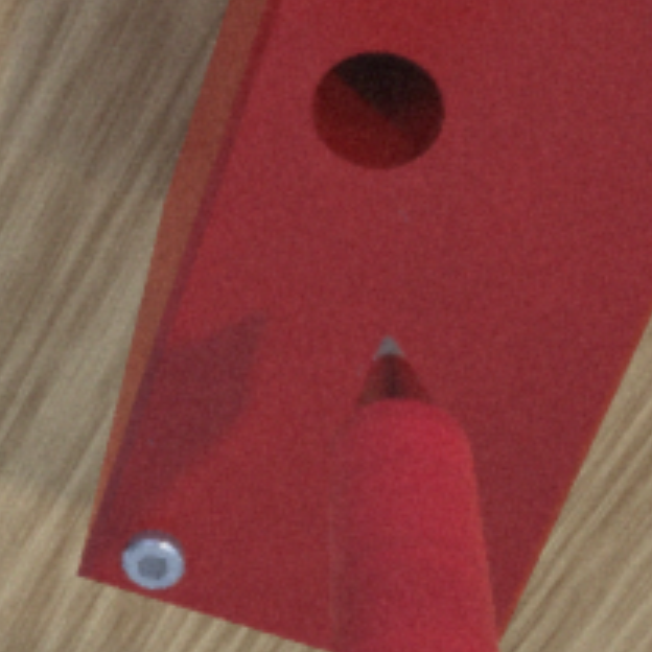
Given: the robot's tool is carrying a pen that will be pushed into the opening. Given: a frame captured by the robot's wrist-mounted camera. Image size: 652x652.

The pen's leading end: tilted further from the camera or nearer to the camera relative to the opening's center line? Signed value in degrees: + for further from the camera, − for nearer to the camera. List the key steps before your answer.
If it were straight, the pen would be seen about 35° from end-on
It's seen about 38° from end-on
Its rear end leans 38 - 35 = 3° further from the camera, so its leading end points nearer to the camera
=> -3
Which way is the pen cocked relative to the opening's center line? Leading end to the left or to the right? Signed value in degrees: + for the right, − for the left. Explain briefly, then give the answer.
Leading end at (388, 342)
20 mm back along its center line: (408, 572)
If it were straight, that would be at (386, 560)
The difference has a component of 22.6 px to the right
At about 18.53 px/mm, that's 22.6 / 18.53 = 1.2 mm
Its rear end leans asin(1.2 / 20) = 3° that way, so its leading end points to the left
=> -3
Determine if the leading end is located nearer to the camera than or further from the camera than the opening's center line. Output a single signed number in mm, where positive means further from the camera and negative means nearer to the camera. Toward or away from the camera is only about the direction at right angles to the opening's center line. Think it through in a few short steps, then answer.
Leading end at (388, 342), opening at (377, 111)
Gap along the axis ≈ 17.1 mm
Pushed straight in, it lands at (389, 204)
Its miss has a component of 92.7 px further from the camera
Scale that way ≈ 12.04 px/mm
Offset = 92.7 / 12.04 = 7.7 mm
=> +7.7
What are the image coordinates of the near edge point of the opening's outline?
(378, 51)
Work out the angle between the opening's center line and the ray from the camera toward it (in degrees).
28
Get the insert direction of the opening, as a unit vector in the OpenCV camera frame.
[0.11, -0.37, 0.92]
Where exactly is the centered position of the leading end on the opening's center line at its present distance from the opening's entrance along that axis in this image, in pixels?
(374, 239)
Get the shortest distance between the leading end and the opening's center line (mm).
7.8
